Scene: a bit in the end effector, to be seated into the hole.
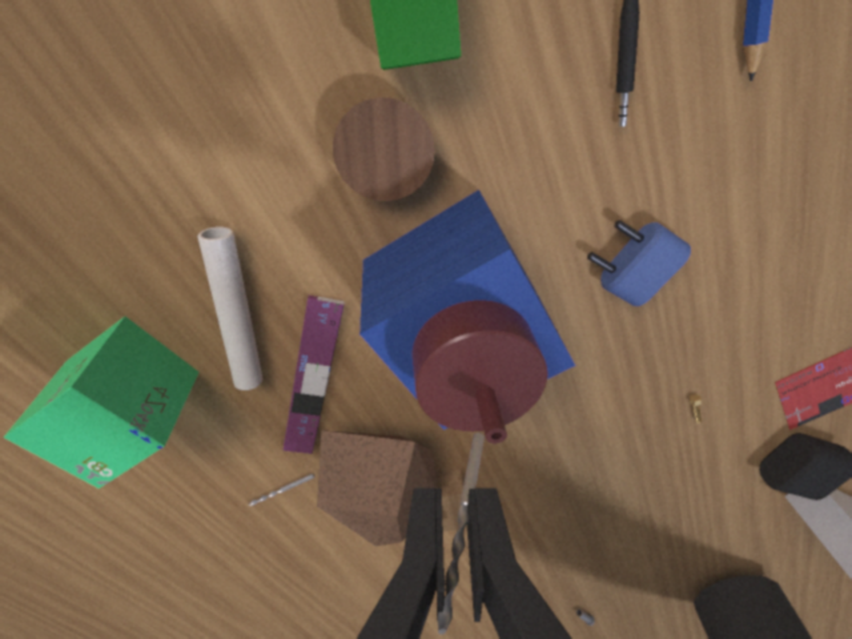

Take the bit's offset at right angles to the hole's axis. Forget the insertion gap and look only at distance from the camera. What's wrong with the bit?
Too close to the camera.
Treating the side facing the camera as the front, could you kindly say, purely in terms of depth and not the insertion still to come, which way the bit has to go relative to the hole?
Toward the back
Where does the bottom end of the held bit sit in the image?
[479, 435]
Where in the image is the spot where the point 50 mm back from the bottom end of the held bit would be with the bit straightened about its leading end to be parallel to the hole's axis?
[521, 621]
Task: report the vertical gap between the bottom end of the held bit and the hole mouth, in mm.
14.3 mm
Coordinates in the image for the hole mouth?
[496, 436]
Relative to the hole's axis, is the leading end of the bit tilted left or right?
Right
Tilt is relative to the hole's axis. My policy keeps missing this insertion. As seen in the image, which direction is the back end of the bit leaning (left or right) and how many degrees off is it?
Left, 18 degrees
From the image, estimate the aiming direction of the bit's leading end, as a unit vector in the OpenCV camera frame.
[0.23, -0.57, 0.79]
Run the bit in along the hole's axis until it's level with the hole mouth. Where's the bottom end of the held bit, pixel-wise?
[471, 401]
